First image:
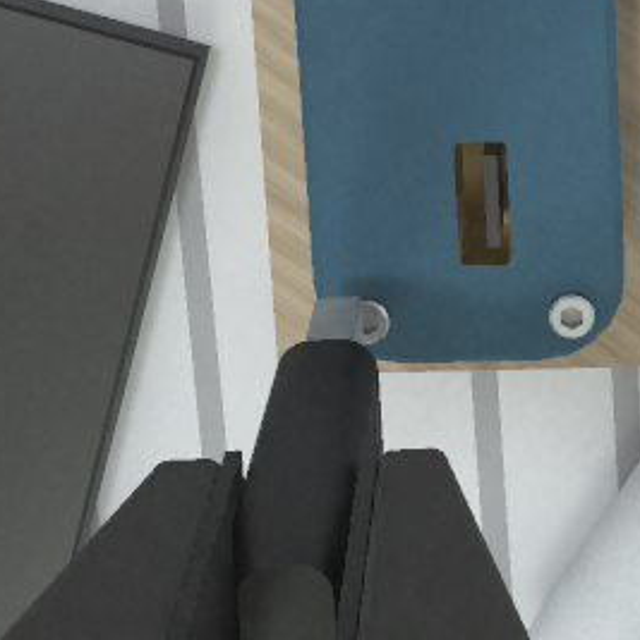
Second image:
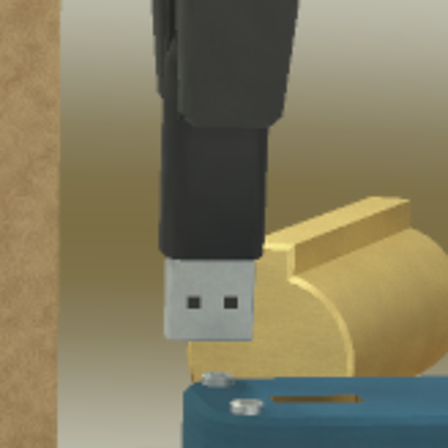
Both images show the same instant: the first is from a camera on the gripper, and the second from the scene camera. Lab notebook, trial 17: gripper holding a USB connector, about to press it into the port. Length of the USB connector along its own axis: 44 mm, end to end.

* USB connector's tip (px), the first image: [342, 354]
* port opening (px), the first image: [482, 204]
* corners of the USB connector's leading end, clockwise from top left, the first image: [315, 297], [361, 295], [369, 411], [323, 413]
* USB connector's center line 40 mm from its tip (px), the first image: [295, 599]
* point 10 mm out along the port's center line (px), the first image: [478, 240]
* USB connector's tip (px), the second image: [208, 338]
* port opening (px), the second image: [316, 399]
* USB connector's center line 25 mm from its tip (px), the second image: [214, 162]
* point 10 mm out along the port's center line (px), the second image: [318, 327]
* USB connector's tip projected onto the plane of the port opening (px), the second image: [207, 381]
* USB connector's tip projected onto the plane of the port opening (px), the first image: [350, 328]
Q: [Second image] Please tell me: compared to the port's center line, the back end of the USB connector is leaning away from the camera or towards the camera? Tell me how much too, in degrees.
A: towards, 3°
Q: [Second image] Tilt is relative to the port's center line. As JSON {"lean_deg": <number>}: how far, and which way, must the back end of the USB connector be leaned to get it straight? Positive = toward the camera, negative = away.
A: {"lean_deg": -3}
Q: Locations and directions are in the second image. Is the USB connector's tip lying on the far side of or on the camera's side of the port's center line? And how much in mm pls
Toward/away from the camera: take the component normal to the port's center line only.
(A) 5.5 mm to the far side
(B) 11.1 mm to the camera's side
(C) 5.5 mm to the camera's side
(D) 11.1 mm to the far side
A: D
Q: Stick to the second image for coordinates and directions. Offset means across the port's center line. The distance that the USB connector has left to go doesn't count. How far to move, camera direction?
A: 11.1 mm toward the camera.
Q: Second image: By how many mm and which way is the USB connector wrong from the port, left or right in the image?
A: 15.4 mm left
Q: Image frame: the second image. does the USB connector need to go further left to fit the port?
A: no
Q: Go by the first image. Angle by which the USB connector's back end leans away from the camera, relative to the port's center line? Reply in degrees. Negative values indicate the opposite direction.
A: -1
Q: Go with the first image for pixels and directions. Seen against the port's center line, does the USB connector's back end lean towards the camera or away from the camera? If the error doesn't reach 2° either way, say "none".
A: none
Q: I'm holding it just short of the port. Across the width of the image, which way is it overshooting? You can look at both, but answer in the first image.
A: To the left.
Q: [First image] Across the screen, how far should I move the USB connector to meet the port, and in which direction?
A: 10.2 mm to the right
